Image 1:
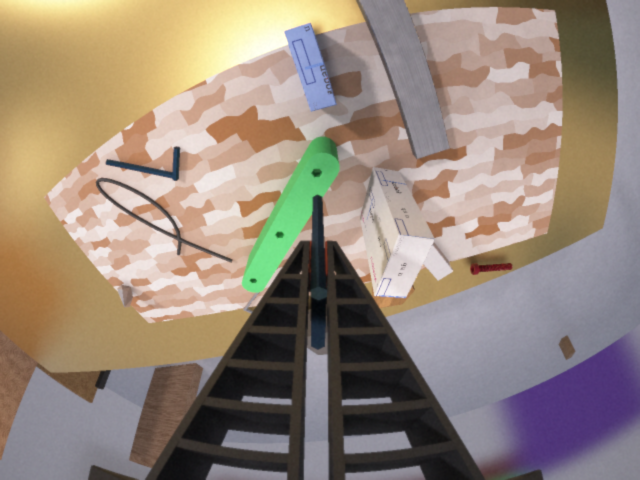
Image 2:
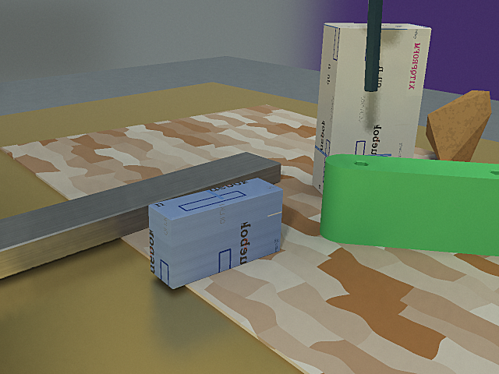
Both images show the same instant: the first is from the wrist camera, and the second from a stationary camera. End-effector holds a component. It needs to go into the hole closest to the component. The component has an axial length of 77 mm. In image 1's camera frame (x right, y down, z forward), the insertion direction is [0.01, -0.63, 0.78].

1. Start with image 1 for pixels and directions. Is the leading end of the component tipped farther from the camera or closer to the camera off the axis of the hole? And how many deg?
3° farther
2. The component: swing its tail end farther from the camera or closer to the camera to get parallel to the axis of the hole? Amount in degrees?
3° farther
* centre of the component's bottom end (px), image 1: (317, 199)
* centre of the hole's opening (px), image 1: (317, 173)
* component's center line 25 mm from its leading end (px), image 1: (317, 222)
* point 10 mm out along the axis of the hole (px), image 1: (317, 180)
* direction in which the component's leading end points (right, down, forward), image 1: [-0.01, -0.58, 0.81]
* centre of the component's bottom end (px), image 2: (370, 90)
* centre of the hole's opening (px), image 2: (361, 163)
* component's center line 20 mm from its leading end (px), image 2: (373, 41)
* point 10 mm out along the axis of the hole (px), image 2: (363, 140)
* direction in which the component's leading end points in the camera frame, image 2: [0.03, 0.93, 0.37]
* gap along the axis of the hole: 31.4 mm
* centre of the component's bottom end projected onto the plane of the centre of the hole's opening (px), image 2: (363, 162)
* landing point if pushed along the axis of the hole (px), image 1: (317, 174)
